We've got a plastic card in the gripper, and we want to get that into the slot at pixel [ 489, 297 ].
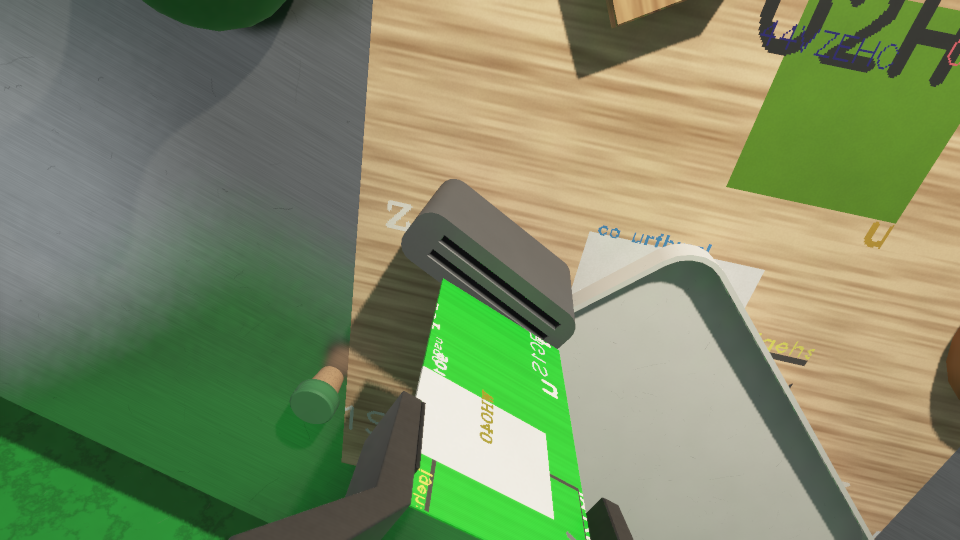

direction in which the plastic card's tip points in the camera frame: [0.04, -0.49, 0.87]
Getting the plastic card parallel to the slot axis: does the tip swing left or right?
right
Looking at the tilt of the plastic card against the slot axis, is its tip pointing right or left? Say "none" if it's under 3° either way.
left
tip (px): (502, 316)
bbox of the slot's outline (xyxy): [428, 249, 547, 341]
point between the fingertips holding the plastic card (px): (498, 475)
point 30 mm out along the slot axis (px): (479, 342)
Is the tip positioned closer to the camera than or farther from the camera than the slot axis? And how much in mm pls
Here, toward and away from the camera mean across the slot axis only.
farther, 4.0 mm
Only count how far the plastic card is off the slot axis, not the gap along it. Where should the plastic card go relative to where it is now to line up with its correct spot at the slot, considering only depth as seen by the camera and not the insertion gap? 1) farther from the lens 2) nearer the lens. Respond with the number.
2
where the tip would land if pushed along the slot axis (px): (503, 308)
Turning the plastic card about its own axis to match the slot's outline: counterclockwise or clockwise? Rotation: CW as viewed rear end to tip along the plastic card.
clockwise
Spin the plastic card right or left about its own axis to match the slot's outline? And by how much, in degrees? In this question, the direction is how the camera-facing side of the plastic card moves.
right, 2°
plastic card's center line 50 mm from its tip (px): (502, 418)
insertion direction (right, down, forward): [0.13, -0.43, 0.89]
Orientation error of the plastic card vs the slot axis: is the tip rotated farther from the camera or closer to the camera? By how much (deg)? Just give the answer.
closer, 2°
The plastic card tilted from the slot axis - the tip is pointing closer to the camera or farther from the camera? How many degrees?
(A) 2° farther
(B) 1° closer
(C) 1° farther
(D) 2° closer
D
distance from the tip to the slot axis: 7.5 mm
